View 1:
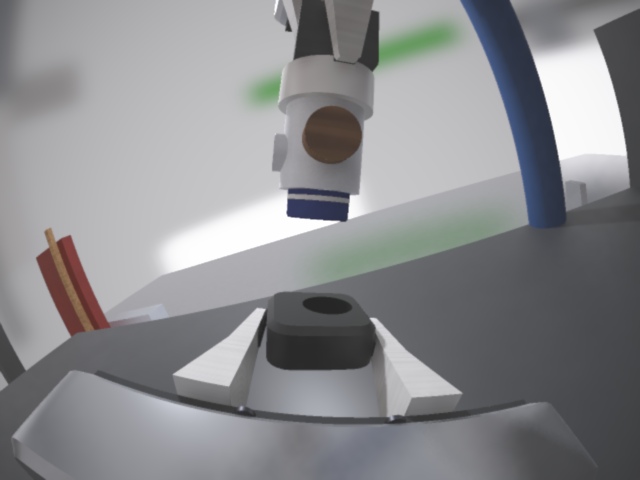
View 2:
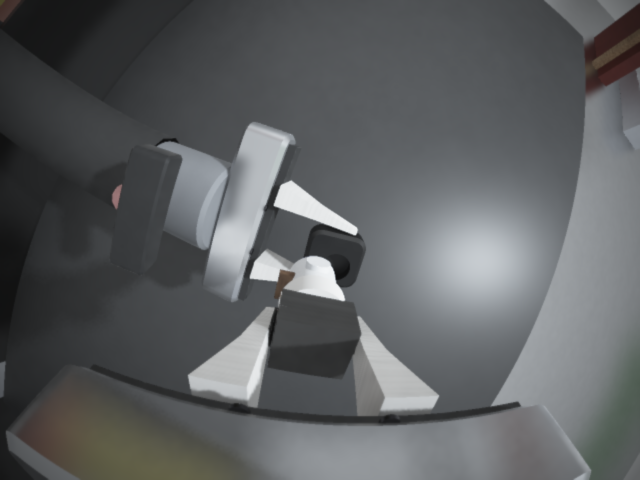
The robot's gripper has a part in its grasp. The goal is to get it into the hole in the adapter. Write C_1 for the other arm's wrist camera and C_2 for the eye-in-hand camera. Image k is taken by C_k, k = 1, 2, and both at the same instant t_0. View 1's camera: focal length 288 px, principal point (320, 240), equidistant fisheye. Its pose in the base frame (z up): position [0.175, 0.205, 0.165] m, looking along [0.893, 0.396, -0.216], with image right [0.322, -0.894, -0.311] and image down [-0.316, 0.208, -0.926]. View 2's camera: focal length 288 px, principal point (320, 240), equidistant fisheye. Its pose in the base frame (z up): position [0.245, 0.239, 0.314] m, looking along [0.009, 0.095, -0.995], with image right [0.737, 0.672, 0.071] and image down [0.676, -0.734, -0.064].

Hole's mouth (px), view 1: (327, 304)
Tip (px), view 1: (316, 219)
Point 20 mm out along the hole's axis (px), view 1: (332, 255)
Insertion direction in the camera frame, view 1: [-0.08, 0.99, 0.13]
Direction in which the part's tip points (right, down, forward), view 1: [-0.08, 0.99, 0.11]
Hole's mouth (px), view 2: (335, 267)
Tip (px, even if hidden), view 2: (311, 271)
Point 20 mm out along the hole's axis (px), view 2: (337, 280)
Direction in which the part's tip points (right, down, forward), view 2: [-0.03, -0.34, 0.94]
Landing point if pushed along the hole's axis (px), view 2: (312, 248)
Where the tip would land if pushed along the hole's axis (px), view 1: (308, 324)
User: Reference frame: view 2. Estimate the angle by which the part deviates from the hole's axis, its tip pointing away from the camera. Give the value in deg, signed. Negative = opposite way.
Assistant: -0.4
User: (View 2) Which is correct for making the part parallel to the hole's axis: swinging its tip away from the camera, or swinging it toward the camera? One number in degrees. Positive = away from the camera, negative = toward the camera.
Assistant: 0.4
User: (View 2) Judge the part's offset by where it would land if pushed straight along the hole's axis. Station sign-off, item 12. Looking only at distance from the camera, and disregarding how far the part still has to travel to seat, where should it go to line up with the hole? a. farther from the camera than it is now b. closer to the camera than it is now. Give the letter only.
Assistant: a
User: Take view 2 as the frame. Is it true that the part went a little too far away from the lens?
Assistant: No
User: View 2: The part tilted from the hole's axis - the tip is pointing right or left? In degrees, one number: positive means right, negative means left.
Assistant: -1.5
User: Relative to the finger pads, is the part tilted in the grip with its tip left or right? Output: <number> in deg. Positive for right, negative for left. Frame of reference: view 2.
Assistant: -1.5
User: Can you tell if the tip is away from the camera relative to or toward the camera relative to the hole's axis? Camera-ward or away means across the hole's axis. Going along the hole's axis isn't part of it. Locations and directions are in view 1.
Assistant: Toward
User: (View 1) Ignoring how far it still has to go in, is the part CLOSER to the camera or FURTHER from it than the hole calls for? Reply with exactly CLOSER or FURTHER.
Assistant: CLOSER
